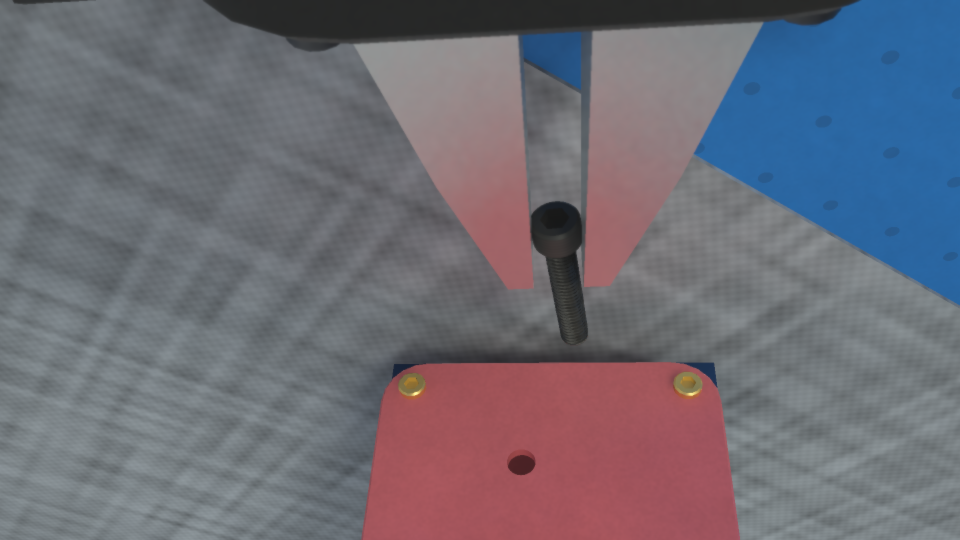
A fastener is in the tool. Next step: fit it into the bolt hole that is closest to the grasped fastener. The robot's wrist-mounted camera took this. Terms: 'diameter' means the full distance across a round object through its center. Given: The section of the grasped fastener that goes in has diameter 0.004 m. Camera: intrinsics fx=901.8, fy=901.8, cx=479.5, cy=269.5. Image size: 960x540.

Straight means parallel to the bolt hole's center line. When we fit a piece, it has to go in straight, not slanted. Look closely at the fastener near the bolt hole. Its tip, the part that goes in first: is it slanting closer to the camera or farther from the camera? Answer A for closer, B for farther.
B

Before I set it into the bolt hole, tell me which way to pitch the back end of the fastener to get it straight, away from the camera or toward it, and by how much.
Away from the camera by 2°

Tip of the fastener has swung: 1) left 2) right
2

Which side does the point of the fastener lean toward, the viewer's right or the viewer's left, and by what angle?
The viewer's right, 5°

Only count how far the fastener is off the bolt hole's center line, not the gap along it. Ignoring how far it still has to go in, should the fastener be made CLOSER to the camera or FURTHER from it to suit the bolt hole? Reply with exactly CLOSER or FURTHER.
CLOSER

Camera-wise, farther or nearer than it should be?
Farther

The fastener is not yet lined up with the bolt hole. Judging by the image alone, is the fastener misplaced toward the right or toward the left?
Toward the right

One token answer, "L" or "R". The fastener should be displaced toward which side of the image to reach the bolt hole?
L
